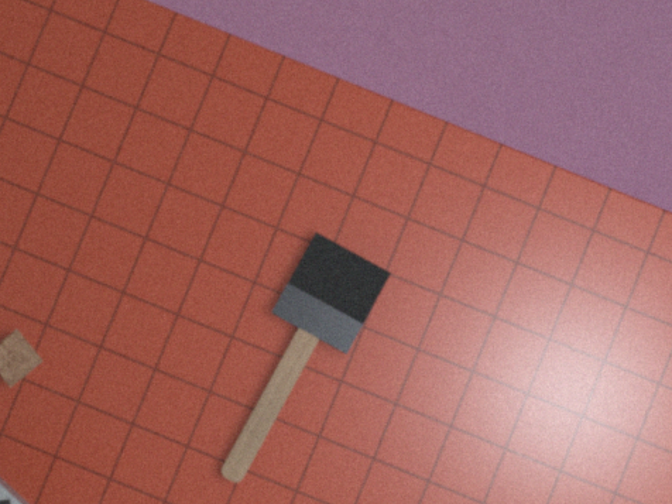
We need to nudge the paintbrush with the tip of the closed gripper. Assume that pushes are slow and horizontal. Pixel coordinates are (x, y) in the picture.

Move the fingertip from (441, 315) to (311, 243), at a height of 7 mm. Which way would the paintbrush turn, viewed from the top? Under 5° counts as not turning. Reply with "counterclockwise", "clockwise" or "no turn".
counterclockwise
